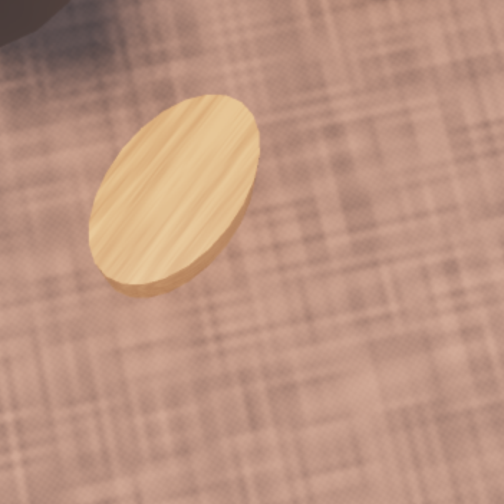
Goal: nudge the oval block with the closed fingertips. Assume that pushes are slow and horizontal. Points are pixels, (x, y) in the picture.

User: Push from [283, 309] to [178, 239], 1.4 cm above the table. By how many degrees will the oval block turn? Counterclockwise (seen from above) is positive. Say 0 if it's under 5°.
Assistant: -22
